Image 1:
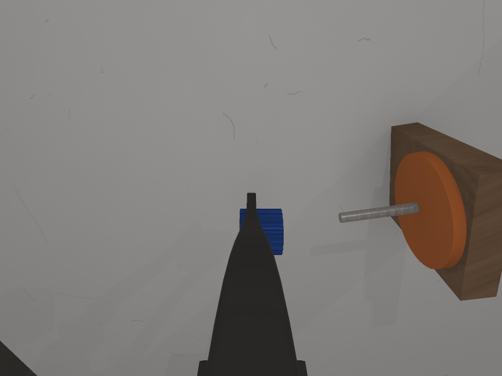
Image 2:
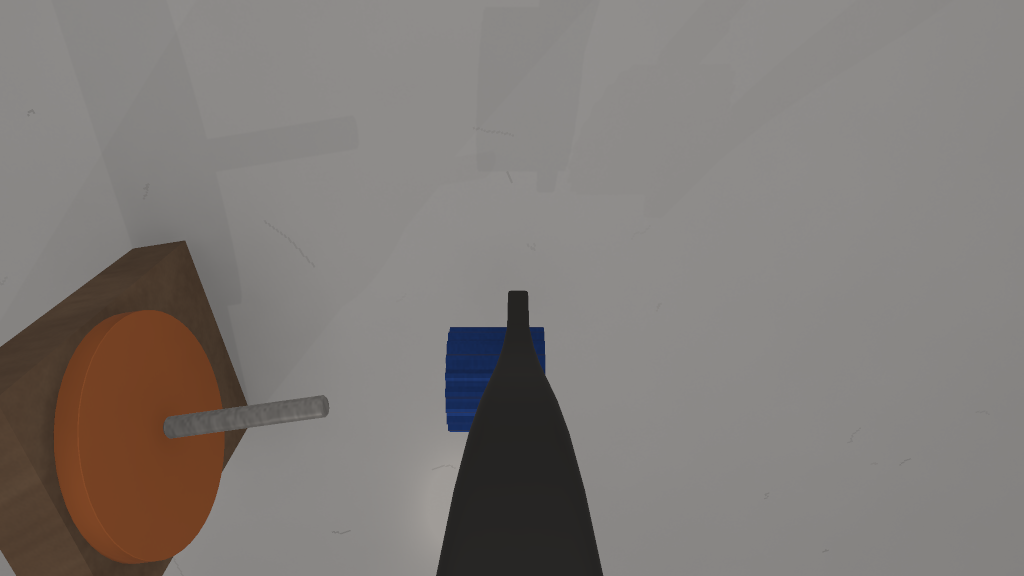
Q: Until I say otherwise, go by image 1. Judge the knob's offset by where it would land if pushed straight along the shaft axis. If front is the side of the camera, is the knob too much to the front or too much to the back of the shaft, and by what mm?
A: Too much to the back, 1.0 mm.
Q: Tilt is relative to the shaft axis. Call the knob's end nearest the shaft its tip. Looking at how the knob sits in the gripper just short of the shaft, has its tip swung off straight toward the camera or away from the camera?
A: Its tip has swung 5° away from the camera.
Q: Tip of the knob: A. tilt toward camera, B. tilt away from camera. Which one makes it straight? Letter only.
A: A
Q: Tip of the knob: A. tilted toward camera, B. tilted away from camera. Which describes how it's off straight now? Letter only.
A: B
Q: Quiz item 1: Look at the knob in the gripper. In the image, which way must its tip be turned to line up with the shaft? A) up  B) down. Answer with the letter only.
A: A
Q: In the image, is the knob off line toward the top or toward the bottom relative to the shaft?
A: Toward the bottom
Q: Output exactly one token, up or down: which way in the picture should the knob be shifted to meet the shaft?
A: up
